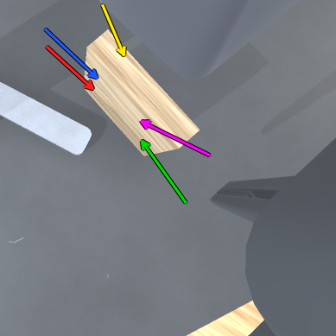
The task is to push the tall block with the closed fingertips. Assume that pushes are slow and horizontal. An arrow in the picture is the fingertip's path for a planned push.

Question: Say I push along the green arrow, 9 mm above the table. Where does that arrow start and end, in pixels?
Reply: From [185, 202] to [142, 141]

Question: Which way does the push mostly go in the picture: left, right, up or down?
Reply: up

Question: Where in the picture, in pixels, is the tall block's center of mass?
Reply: [129, 104]

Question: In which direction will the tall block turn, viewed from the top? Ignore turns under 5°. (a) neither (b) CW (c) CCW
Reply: a
